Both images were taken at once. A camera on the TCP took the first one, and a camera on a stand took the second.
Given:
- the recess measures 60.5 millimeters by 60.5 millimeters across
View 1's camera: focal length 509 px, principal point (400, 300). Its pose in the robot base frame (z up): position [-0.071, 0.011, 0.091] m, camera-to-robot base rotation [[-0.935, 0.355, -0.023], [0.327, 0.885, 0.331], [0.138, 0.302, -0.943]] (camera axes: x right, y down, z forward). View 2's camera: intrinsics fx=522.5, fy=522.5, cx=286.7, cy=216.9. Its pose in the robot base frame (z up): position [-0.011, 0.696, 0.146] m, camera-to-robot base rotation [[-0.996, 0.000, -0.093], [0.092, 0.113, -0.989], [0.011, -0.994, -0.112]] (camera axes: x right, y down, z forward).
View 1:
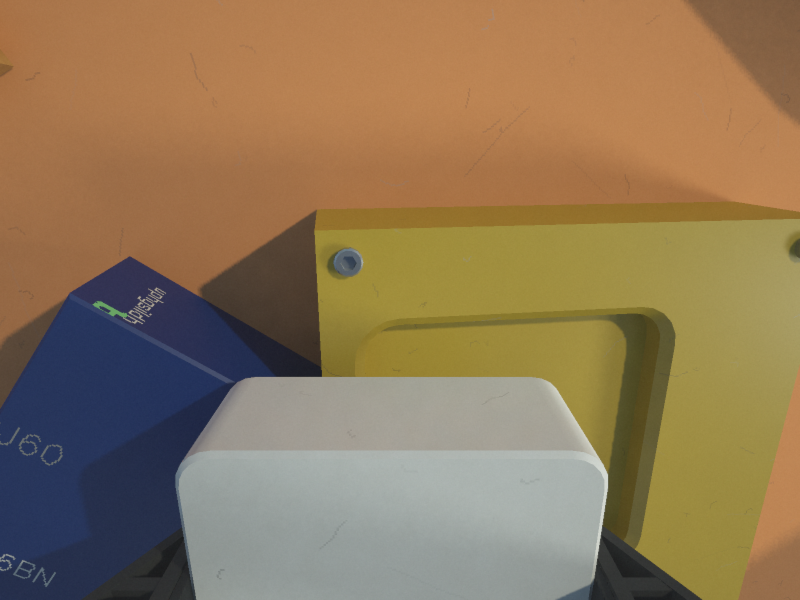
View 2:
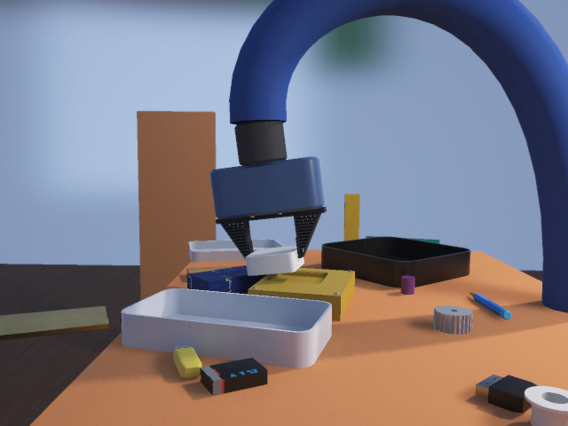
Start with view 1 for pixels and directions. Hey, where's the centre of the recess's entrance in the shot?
(513, 459)
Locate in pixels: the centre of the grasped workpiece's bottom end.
(394, 513)
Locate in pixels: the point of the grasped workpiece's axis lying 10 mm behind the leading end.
(393, 555)
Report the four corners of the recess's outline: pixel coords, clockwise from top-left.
(364, 330), (671, 315), (629, 559), (370, 589)
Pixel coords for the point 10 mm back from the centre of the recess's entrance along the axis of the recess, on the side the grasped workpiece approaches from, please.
(531, 490)
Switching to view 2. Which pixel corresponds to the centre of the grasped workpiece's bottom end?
(276, 269)
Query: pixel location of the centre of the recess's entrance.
(298, 276)
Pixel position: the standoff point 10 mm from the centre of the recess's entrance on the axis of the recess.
(298, 268)
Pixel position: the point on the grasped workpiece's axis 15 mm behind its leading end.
(275, 257)
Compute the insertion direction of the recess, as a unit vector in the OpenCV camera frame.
[-0.01, 0.99, 0.11]
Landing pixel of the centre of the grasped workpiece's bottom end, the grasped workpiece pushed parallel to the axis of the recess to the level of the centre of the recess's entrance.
(276, 275)
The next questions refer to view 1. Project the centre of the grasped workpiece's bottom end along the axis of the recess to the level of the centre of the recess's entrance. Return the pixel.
(389, 487)
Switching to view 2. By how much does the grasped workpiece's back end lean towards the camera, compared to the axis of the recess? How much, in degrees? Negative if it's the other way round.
-2
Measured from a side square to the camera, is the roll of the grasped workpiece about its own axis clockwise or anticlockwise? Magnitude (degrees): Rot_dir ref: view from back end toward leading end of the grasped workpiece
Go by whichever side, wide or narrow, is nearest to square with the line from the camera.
17 degrees clockwise
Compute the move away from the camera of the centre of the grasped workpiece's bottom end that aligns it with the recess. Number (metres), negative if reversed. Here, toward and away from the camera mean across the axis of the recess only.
-0.002
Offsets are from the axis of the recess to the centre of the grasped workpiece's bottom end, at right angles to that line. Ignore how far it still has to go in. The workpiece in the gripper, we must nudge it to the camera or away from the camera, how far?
To the camera, 2 mm.
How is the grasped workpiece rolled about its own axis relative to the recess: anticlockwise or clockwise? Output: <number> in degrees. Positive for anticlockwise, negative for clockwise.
0
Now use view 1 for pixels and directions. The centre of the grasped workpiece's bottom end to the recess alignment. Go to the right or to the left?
right
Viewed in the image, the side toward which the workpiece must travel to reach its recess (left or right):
Right
